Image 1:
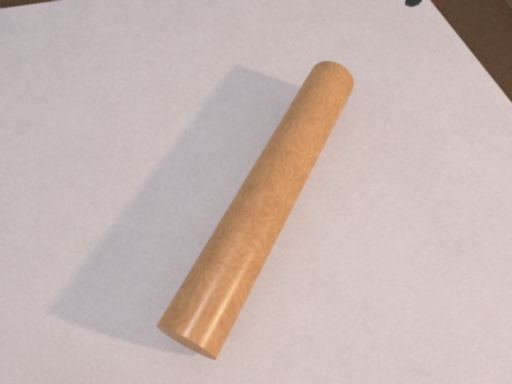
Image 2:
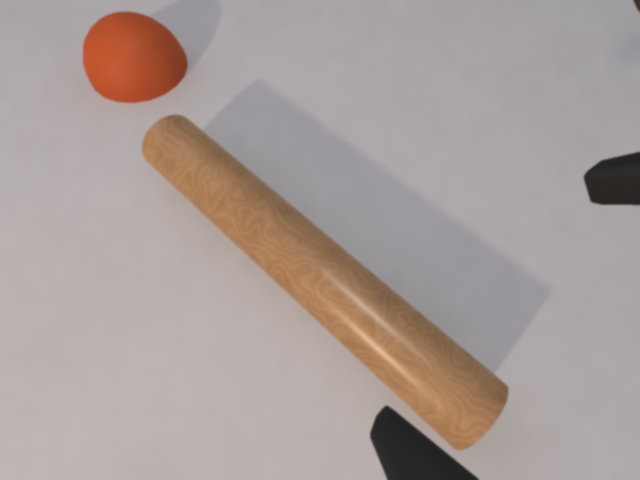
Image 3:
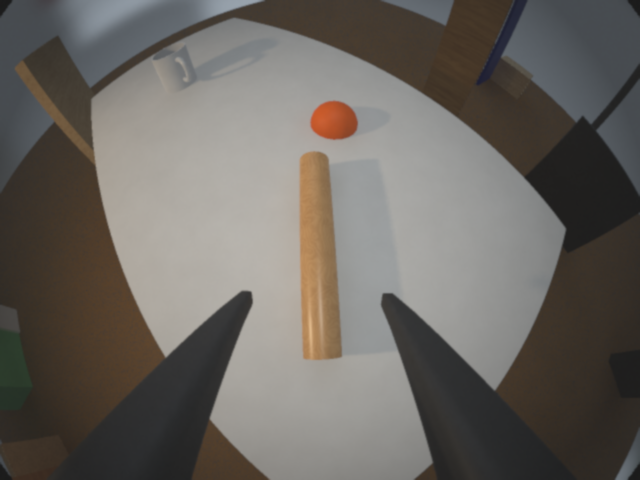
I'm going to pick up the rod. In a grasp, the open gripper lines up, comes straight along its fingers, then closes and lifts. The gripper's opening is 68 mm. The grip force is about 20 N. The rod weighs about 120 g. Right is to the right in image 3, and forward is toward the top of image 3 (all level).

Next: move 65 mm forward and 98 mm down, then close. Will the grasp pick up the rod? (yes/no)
yes
